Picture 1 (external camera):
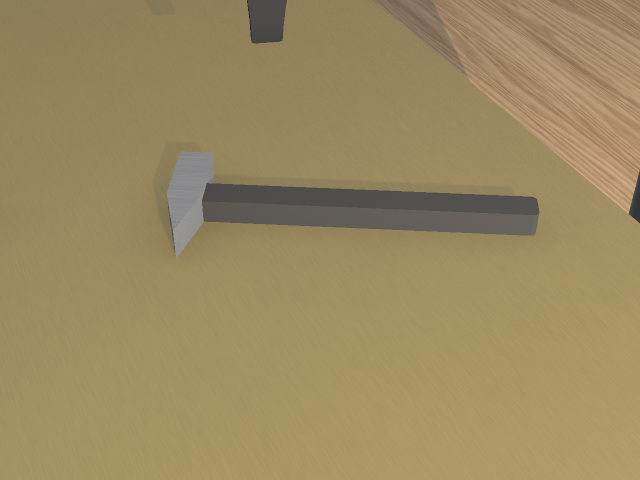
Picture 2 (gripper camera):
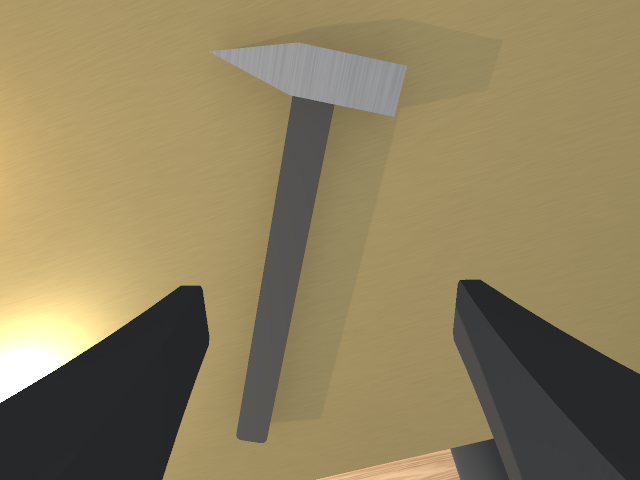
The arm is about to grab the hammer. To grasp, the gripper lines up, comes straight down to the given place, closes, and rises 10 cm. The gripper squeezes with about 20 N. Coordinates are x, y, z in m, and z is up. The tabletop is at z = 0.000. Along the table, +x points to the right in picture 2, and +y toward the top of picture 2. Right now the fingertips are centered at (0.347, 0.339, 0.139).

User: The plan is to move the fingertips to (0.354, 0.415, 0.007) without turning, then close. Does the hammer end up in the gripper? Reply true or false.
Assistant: false

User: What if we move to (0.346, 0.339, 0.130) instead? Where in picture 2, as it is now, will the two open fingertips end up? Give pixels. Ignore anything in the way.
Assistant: (211, 295) and (443, 291)
